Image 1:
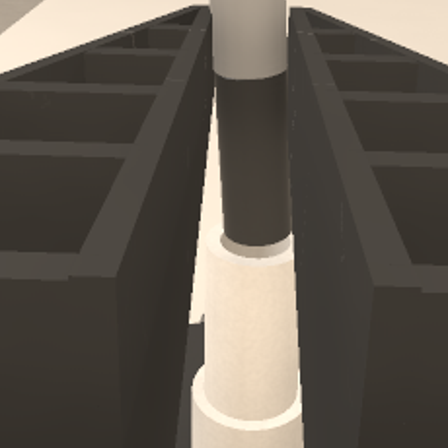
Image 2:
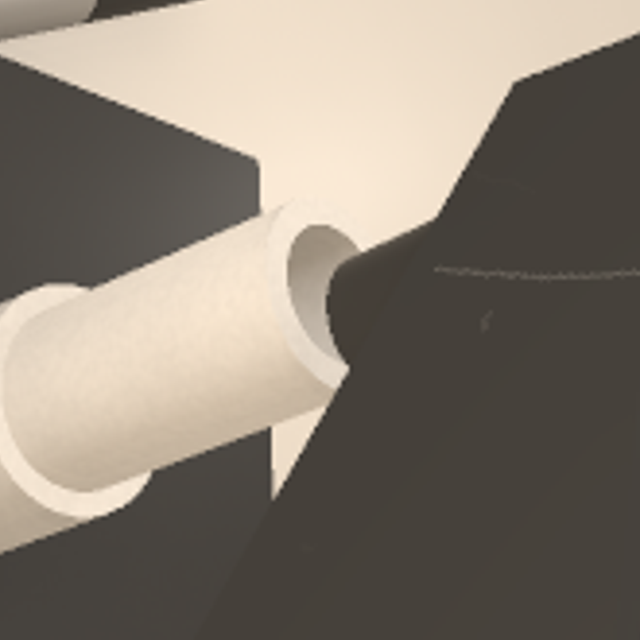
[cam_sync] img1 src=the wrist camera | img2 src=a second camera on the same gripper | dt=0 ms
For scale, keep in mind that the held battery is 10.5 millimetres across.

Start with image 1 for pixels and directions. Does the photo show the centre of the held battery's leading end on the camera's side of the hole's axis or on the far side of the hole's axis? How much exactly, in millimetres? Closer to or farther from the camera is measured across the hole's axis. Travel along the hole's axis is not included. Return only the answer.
camera's side, 4 mm

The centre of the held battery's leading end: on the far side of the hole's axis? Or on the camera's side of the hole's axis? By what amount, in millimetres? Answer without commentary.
camera's side, 4 mm

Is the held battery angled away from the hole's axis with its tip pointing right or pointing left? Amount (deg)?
right, 4°

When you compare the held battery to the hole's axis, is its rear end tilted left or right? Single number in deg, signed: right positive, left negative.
-4

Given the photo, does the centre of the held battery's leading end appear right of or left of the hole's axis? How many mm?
0 mm
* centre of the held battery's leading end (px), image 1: x=258, y=230
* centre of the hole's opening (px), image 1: x=255, y=240
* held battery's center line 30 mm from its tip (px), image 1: x=249, y=41
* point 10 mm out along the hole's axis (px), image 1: x=257, y=182
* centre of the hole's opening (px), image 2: x=335, y=292
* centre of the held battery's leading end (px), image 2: x=372, y=323
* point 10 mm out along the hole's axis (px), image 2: x=437, y=250
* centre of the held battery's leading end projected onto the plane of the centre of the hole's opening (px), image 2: x=330, y=340
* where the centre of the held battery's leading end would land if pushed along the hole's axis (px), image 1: x=257, y=253
